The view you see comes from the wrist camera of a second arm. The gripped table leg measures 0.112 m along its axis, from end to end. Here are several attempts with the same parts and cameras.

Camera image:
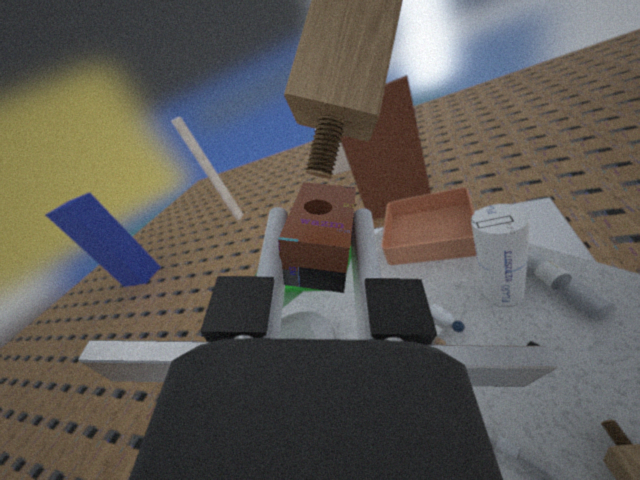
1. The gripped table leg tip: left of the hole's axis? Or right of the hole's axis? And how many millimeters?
0.3 mm left
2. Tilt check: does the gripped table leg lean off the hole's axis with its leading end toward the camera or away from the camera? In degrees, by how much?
32 deg toward
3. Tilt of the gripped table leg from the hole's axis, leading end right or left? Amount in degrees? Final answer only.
12 deg left
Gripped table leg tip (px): [318, 175]

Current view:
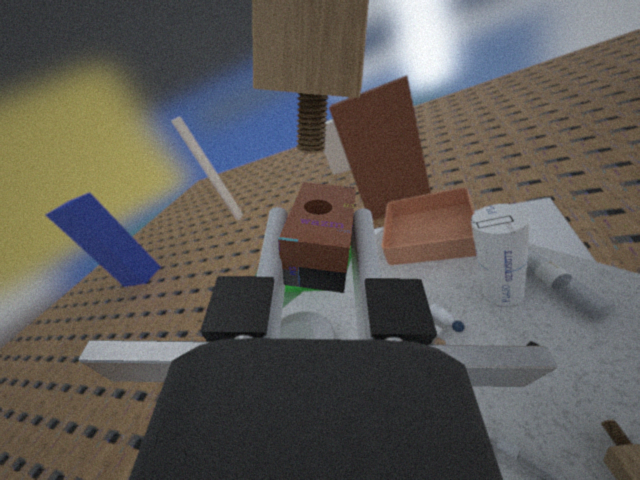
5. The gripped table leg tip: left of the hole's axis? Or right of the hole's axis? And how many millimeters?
3.1 mm left
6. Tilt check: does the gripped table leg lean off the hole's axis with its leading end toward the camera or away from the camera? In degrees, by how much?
3 deg toward
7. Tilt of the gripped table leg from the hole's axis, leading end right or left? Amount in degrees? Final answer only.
2 deg left
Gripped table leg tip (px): [310, 149]

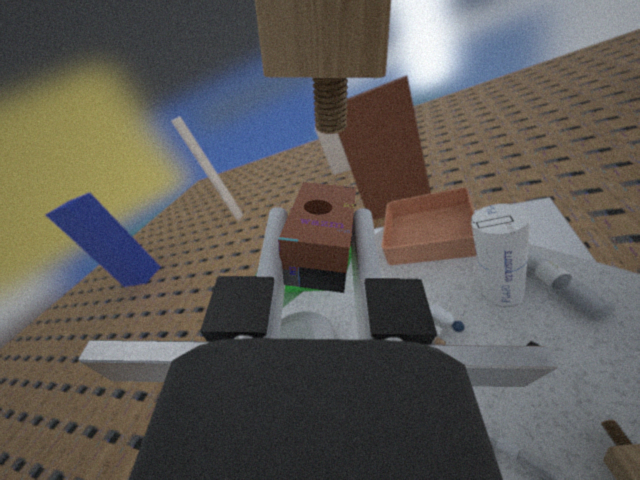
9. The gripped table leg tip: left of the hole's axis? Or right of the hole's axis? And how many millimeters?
3.1 mm right
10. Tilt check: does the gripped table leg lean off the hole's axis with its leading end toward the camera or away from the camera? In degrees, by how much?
10 deg away
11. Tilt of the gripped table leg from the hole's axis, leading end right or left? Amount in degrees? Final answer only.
4 deg right
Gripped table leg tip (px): [330, 126]

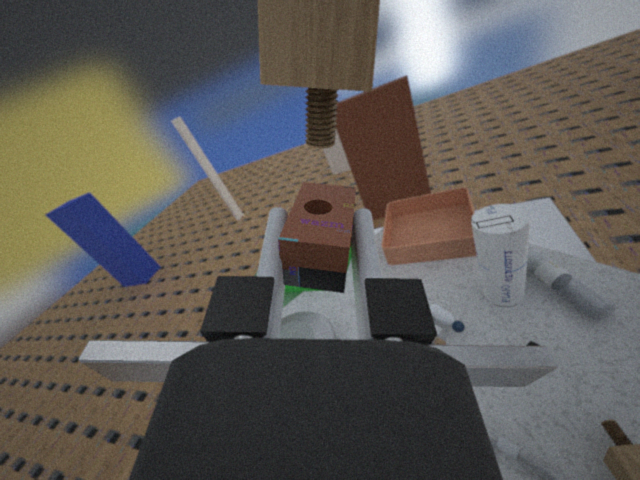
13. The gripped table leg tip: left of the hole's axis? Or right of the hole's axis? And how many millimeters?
0.0 mm
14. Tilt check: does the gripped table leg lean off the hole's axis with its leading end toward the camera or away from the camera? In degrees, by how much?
0 deg
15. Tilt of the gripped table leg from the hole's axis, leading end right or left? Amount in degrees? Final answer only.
0 deg
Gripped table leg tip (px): [320, 143]

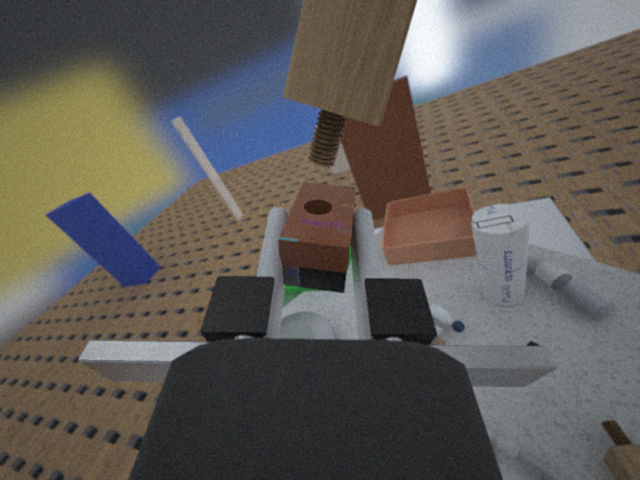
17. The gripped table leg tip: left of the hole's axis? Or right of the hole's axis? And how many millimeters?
0.4 mm right
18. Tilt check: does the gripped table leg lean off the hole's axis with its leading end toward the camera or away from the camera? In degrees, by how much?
5 deg toward
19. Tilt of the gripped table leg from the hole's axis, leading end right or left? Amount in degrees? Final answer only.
12 deg left
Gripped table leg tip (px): [320, 161]

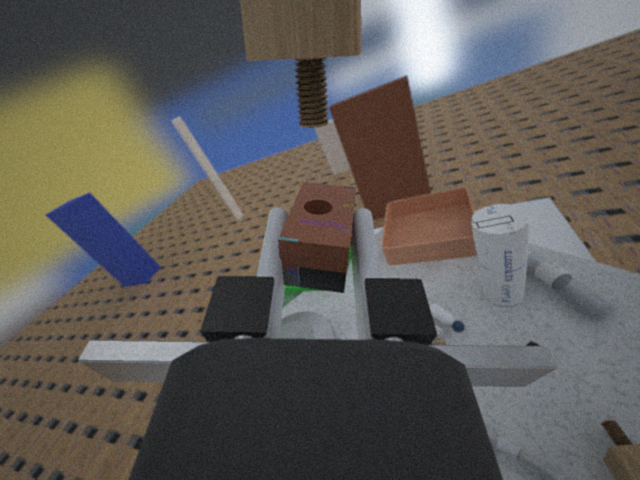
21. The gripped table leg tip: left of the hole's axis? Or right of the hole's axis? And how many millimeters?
2.2 mm left
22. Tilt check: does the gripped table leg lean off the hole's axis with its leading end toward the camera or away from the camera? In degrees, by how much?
3 deg toward
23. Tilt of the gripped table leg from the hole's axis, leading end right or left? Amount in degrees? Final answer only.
5 deg right
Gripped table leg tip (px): [313, 124]
